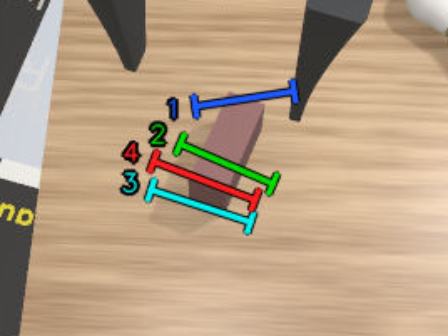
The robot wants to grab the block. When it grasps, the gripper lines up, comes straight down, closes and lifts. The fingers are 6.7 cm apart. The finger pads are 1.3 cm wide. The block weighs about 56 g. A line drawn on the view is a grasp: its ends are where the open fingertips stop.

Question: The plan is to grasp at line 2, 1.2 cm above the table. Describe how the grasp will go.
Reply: It's held firmly, and lifts cleanly.
